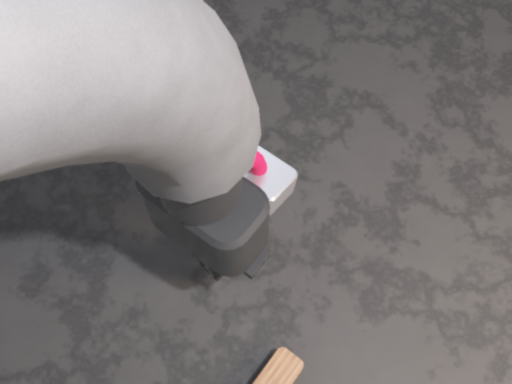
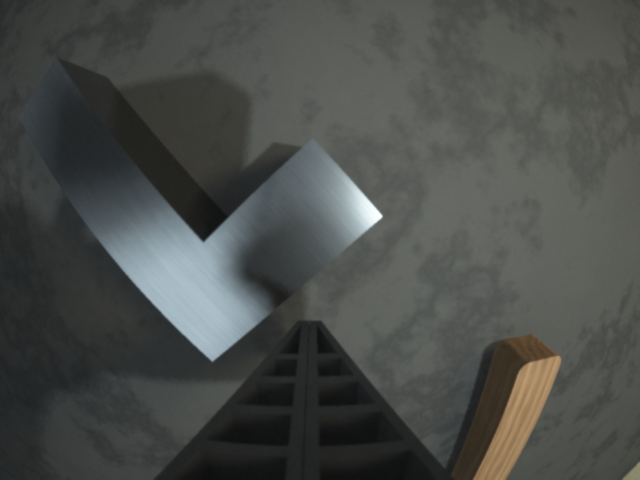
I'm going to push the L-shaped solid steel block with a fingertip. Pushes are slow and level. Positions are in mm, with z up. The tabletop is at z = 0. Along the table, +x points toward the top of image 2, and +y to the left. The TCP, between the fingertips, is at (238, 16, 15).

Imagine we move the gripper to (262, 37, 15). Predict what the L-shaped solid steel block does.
It slides along with almost no turn.

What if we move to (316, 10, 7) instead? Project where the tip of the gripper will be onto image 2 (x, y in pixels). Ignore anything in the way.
(328, 101)

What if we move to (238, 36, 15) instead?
(251, 335)
